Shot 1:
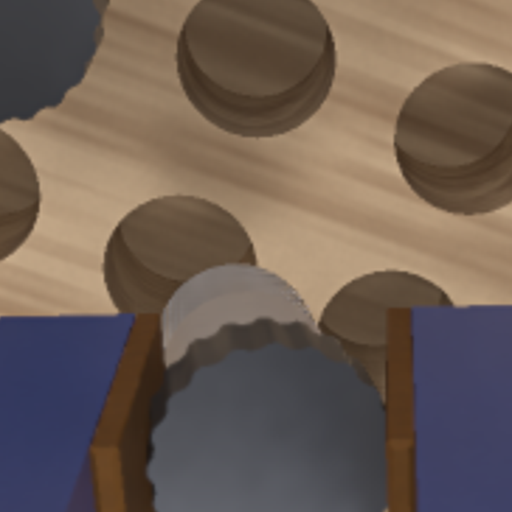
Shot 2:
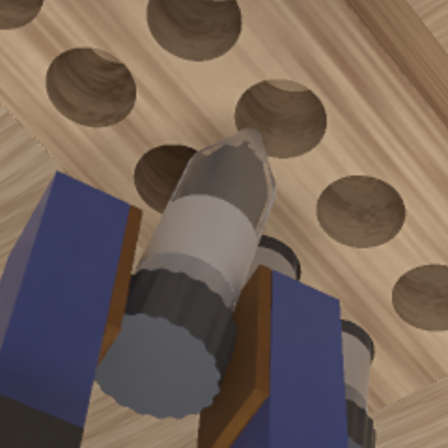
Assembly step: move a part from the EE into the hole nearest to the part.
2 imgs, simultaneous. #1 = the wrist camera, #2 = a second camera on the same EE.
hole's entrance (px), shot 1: [180, 269]
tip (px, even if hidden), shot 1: [227, 311]
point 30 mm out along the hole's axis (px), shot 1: [167, 365]
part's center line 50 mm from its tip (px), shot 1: [275, 463]
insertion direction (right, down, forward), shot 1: [-0.09, -0.35, 0.93]
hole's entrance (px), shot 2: [280, 119]
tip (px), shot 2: [250, 137]
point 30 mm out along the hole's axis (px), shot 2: [258, 228]
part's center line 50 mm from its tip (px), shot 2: [152, 364]
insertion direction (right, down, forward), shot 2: [0.11, -0.50, 0.86]
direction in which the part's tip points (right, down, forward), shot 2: [0.22, -0.52, 0.83]
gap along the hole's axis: 11.1 mm
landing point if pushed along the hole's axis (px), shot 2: [259, 100]
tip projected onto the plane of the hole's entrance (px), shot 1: [229, 279]
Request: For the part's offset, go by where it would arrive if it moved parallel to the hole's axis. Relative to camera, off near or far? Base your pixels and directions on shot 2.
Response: Near
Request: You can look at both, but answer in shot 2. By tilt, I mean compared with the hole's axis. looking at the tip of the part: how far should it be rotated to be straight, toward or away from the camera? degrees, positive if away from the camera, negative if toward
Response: +2.9°
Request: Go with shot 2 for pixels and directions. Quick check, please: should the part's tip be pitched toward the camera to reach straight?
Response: No
